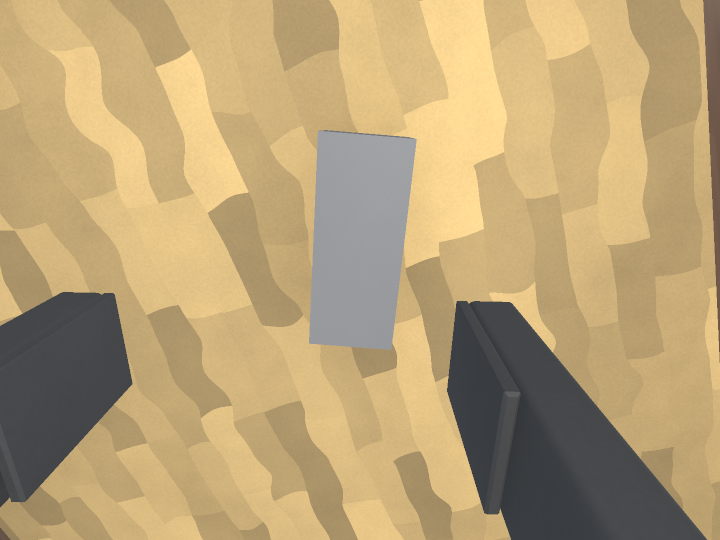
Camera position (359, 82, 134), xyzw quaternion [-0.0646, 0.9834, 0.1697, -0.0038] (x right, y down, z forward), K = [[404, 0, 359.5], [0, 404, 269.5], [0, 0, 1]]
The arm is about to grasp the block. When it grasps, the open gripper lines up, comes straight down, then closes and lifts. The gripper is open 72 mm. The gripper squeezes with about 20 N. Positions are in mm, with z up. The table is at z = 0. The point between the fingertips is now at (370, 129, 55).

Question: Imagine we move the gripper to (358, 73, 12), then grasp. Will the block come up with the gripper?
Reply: No.

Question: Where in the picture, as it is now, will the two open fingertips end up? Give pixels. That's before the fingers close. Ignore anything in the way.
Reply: (246, 90) and (506, 95)

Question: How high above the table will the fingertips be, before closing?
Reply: 12 mm
